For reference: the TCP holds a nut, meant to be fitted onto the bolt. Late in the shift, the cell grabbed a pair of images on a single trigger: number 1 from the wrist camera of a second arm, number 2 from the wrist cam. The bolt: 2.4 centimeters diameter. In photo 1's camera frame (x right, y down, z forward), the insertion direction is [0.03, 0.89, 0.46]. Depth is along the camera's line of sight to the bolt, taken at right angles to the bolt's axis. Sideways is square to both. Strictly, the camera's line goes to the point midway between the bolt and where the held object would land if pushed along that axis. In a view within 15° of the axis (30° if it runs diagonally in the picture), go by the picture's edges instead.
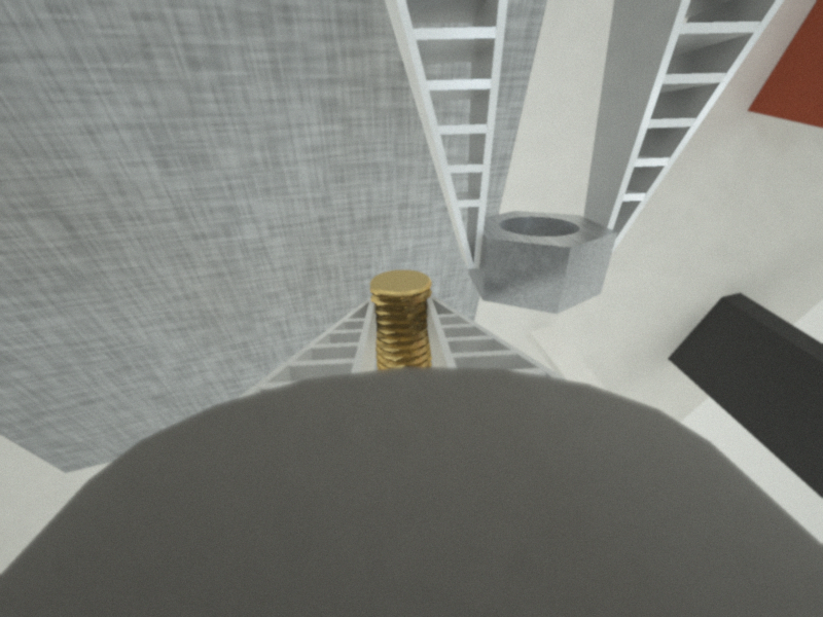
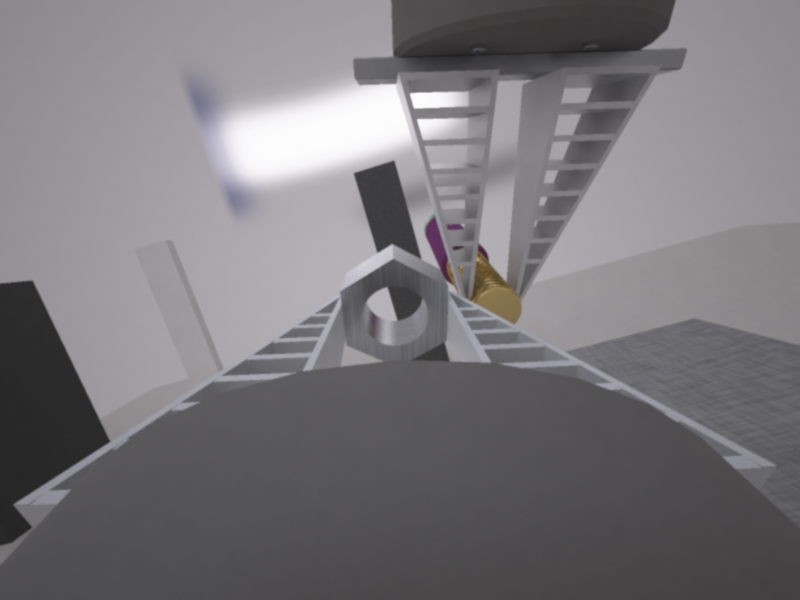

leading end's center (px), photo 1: (529, 283)
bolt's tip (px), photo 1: (400, 279)
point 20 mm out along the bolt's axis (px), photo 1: (397, 226)
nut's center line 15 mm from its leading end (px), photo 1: (535, 242)
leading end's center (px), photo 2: (394, 295)
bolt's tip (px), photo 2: (496, 312)
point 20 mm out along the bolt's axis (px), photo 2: (512, 335)
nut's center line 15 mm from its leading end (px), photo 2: (395, 310)
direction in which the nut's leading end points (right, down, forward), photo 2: [-0.04, -0.40, 0.91]
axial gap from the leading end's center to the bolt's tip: 0.7 mm
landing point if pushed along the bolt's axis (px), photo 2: (394, 294)
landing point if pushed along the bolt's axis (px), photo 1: (528, 285)

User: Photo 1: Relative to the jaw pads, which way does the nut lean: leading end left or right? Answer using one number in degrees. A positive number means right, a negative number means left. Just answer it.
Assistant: 0

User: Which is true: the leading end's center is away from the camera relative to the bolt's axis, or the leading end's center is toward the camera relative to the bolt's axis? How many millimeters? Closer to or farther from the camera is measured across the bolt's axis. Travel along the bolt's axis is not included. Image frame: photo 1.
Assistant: toward, 1.1 mm

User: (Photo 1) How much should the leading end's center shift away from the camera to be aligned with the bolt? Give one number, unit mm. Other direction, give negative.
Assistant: 1.1

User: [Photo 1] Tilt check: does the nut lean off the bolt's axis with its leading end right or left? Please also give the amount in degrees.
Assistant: 0 degrees

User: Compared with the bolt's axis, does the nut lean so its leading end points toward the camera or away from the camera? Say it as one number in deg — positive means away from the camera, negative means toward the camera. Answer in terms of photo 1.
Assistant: 1
